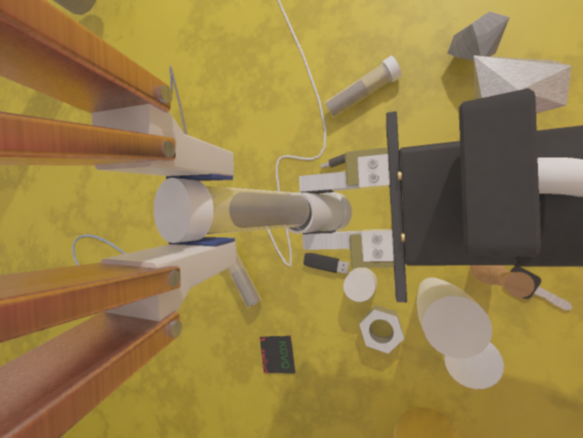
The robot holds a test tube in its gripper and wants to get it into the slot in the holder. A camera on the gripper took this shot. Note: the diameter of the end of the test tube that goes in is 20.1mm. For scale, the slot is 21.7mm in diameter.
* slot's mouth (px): (296,213)
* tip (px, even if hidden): (296,209)
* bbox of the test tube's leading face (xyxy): [284, 194, 309, 225]
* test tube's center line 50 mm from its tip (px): (234,210)
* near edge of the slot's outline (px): (311,212)
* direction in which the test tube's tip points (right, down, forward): [0.59, -0.03, 0.81]
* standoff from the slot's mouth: 0.6 mm
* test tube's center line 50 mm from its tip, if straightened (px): (232,210)
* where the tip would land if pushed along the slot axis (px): (296,209)
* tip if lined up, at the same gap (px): (296,213)
